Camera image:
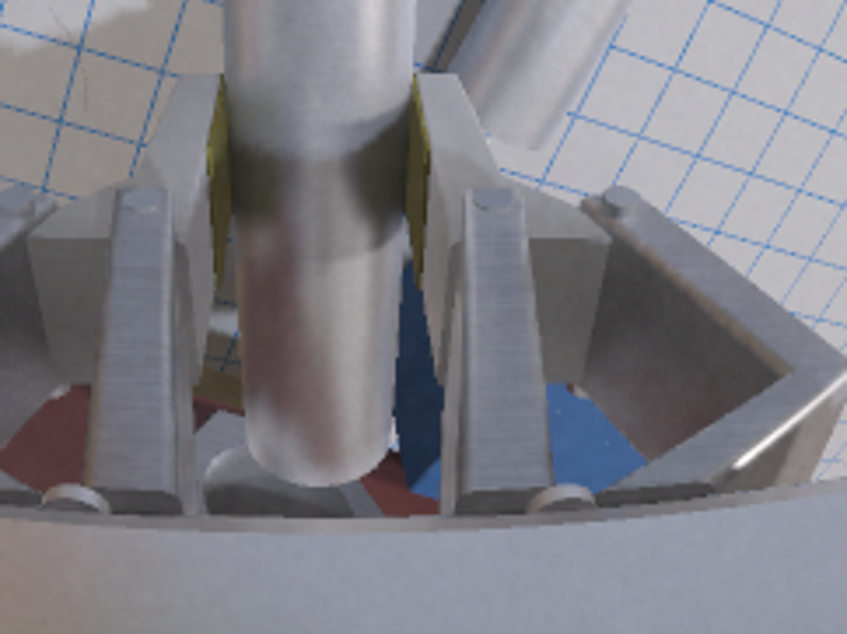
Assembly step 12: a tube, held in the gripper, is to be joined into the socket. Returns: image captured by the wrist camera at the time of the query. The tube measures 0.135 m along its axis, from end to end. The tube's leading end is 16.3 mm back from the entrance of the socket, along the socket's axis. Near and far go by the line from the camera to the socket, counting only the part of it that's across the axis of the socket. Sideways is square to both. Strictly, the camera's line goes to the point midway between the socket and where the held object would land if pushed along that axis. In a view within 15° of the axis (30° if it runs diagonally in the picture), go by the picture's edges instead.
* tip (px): [318, 432]
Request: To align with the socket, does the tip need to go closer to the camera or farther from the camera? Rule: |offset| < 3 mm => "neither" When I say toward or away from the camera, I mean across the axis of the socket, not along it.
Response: closer
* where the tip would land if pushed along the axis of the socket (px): [282, 483]
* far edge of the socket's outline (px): [312, 464]
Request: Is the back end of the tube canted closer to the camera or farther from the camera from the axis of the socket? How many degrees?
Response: closer, 13°
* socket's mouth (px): [282, 508]
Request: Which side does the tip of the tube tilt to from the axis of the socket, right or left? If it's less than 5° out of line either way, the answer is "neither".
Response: right
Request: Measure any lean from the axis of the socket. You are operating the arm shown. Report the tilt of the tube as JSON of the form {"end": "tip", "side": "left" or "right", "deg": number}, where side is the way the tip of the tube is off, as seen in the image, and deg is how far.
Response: {"end": "tip", "side": "right", "deg": 23}
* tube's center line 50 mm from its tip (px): [318, 212]
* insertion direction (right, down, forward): [-0.44, 0.82, 0.38]
